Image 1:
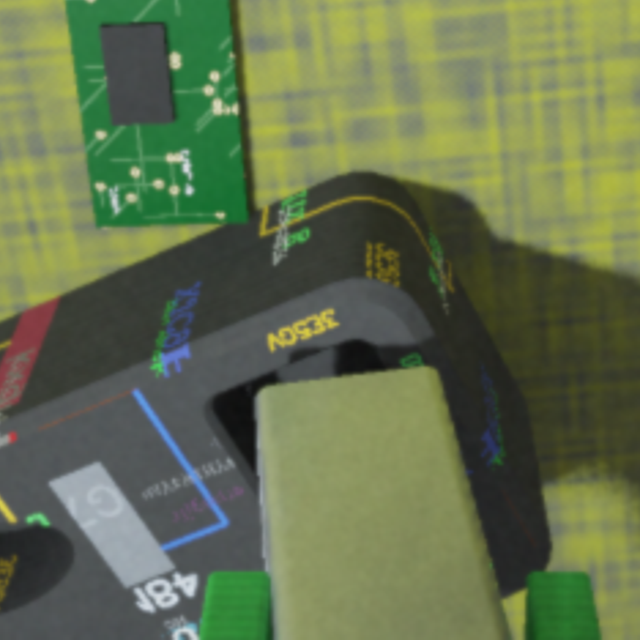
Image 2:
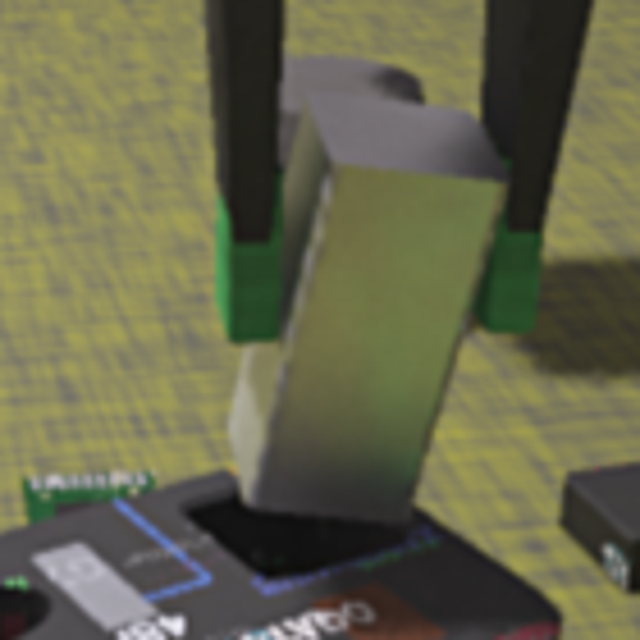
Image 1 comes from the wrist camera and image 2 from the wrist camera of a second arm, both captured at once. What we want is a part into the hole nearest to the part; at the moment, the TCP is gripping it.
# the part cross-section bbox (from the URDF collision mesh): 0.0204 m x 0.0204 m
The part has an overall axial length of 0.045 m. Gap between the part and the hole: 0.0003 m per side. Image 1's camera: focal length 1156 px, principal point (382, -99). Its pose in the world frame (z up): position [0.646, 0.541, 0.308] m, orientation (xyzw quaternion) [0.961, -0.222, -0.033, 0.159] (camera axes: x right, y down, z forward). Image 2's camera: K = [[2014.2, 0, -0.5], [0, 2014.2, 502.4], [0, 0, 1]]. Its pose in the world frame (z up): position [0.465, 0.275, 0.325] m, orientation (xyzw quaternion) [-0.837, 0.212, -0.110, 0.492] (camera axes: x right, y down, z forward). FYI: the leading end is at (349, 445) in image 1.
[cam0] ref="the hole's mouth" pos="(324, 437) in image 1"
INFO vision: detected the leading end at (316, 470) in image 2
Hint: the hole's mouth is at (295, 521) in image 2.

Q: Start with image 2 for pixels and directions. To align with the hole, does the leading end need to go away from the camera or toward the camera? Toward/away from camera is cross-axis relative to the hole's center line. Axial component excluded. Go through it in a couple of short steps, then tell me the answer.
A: Image 2: leading end at (316, 470), hole at (295, 521)
Image 1: leading end at (349, 445), hole at (324, 437)
Let g be the gap along the axis, d the offset away from image 2's camera, and s the offset to the right in image 2
s ≈ 2.2 mm
In image 2 it looks 6.4 mm out along the axis: 0.87 g + 0.5 d = 6.4
In image 1 it looks 0.7 mm out along the axis: 0.69 g - 0.72 d + 0.09 s = 0.7
Solving: g = 5.0 mm, d = 4.1 mm
Answer: Toward

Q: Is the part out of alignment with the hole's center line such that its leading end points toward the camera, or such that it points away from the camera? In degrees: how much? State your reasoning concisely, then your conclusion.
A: If it were straight, the part would be seen about 62° from end-on
It's seen about 60° from end-on
Its rear end leans 62 - 60 = 2° toward the camera, so its leading end points away from the camera
Answer: 2° away

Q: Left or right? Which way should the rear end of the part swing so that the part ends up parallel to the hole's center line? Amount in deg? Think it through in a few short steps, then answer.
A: Leading end at (316, 470)
30 mm back along its center line: (373, 254)
If it were straight, that would be at (329, 245)
The difference has a component of 44.2 px right
At about 8.7 px/mm, that's 44.2 / 8.7 = 5.1 mm
Its rear end leans asin(5.1 / 30) = 10° that way, so its leading end points left
Answer: 10° left

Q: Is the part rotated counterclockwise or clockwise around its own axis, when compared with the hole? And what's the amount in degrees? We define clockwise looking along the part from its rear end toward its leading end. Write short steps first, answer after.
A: Across its leading end, its midline runs from (235, 462) to (396, 479)
Matched to the hole, that would run from (248, 482) to (381, 459)
So it's rolled about 26° clockwise
Answer: 26° clockwise

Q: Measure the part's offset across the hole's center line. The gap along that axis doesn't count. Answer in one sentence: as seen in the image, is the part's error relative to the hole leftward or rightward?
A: Its error is rightward.

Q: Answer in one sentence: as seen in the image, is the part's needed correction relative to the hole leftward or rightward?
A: Its needed correction is leftward.

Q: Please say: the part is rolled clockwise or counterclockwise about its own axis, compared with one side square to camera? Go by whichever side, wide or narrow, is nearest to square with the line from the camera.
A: Counterclockwise
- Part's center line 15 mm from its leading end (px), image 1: (369, 565)
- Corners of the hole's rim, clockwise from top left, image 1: (203, 404), (365, 338), (443, 469), (287, 529)
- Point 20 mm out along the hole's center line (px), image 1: (317, 587)
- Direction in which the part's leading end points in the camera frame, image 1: [-0.17, -0.38, 0.91]
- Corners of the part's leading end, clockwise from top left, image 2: (225, 419), (381, 436), (412, 525), (246, 508)
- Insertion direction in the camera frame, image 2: [0.02, 0.87, 0.49]
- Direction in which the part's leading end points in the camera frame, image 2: [-0.14, 0.83, 0.55]
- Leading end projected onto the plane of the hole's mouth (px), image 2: (314, 505)
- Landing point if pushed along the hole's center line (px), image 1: (349, 412)
